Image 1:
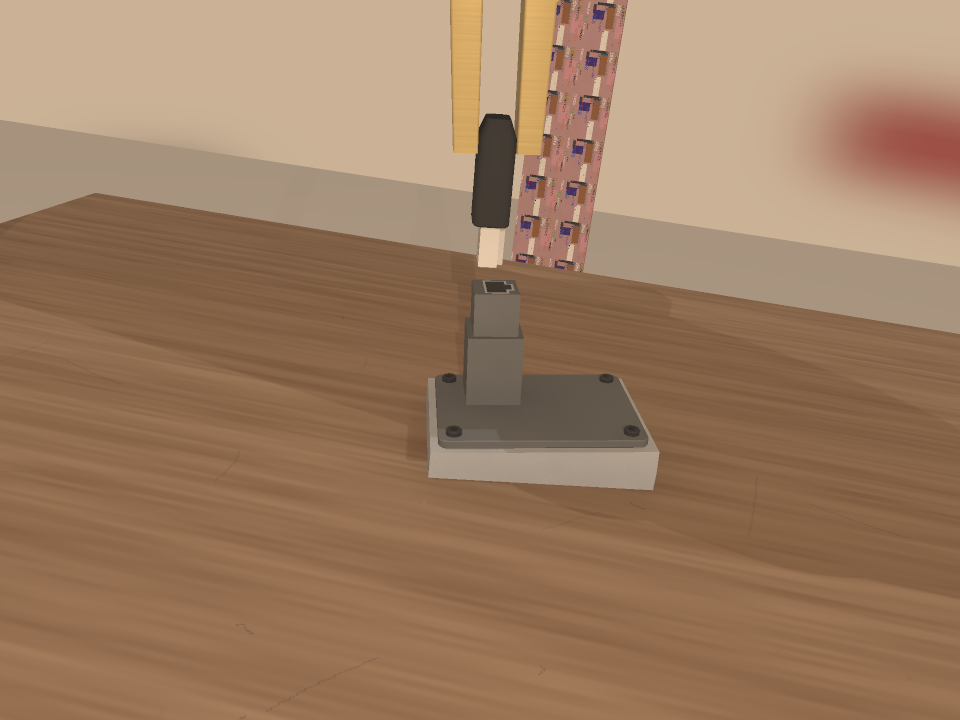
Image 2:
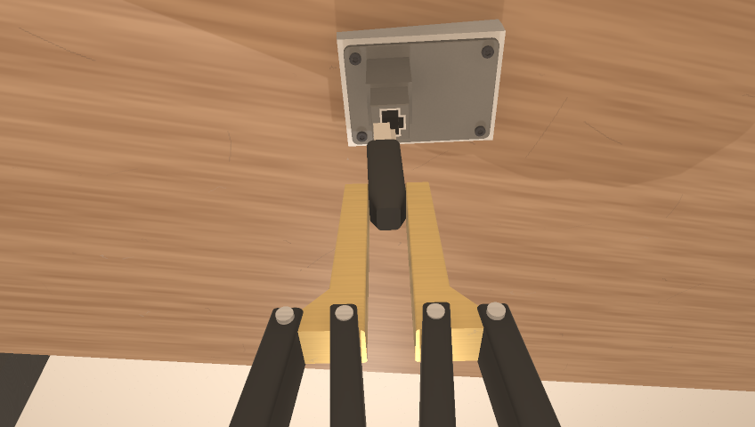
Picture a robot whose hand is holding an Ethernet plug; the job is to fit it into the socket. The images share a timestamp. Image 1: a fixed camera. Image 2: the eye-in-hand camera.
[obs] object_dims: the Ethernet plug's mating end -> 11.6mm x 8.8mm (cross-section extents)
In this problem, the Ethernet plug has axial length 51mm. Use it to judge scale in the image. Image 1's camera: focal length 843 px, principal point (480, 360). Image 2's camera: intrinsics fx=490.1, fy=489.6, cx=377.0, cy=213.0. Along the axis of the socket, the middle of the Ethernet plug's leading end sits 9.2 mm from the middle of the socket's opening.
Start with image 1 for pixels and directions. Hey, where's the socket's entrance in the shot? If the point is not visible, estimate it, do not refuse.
(495, 286)
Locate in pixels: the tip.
(486, 262)
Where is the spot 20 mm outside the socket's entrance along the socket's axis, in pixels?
(498, 233)
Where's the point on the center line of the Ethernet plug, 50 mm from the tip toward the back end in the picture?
(498, 119)
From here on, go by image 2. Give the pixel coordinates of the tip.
(381, 134)
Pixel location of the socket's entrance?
(390, 122)
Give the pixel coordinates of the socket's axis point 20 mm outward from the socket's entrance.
(391, 149)
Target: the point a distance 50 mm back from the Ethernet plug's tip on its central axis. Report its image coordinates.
(388, 217)
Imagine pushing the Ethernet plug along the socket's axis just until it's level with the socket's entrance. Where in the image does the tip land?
(381, 123)
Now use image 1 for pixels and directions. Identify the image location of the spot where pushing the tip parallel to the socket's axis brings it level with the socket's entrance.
(485, 286)
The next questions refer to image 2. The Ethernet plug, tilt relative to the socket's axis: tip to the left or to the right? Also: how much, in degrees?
Left, 2 degrees
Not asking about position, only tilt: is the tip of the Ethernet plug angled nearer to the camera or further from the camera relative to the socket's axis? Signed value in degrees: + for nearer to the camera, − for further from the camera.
2
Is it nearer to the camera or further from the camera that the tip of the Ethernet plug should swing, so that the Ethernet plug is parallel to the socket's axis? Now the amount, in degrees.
Further, 2 degrees
